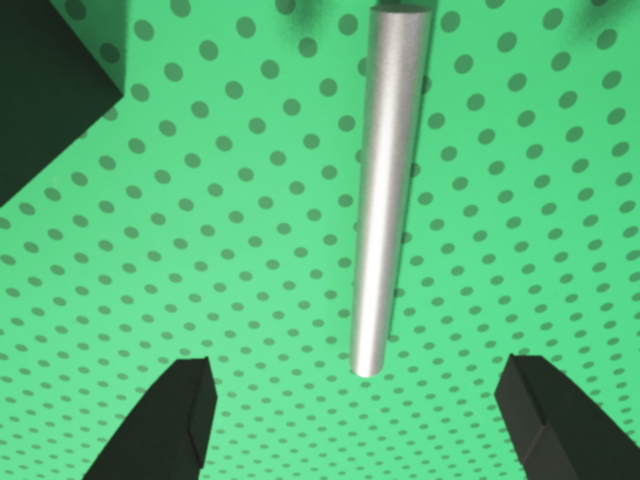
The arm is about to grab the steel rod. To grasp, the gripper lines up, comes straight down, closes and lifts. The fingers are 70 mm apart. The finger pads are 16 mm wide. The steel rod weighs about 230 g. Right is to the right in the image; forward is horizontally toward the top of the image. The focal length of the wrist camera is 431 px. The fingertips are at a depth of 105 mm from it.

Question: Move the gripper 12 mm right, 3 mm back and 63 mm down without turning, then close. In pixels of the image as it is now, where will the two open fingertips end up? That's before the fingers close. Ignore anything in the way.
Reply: [280, 237] and [471, 235]

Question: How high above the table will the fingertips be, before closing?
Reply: 7 mm

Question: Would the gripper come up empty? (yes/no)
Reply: no
